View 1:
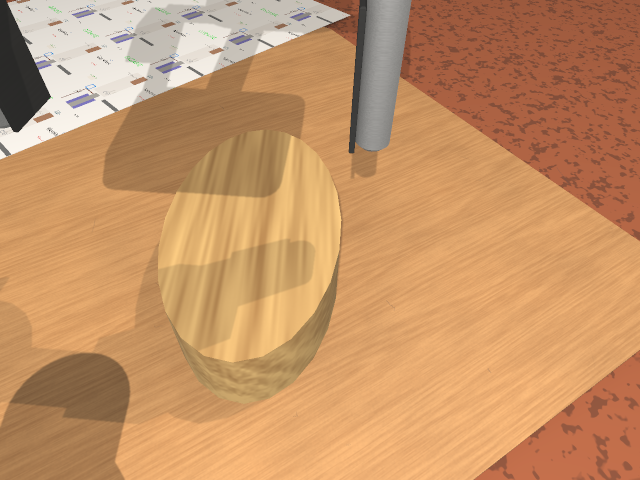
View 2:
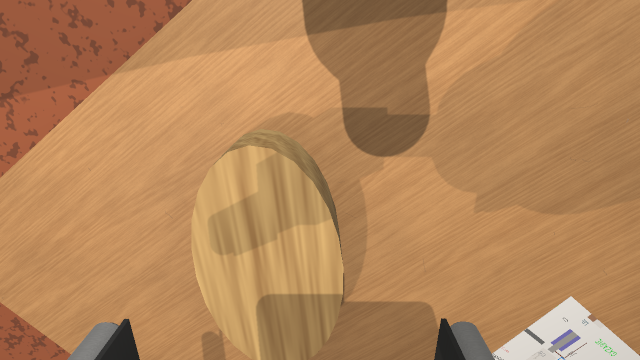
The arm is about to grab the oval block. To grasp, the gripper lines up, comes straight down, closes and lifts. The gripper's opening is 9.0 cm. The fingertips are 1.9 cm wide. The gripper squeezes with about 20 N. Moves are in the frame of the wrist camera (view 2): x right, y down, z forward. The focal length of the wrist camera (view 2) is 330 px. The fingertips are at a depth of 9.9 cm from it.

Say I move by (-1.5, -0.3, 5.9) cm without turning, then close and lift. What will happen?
It's held firmly, and lifts cleanly.

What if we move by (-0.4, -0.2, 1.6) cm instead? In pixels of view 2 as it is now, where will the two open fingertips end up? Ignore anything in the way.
(151, 314) and (409, 314)

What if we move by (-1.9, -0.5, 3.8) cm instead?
(142, 283) and (359, 283)

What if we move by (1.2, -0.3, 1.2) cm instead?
(191, 315) and (459, 314)
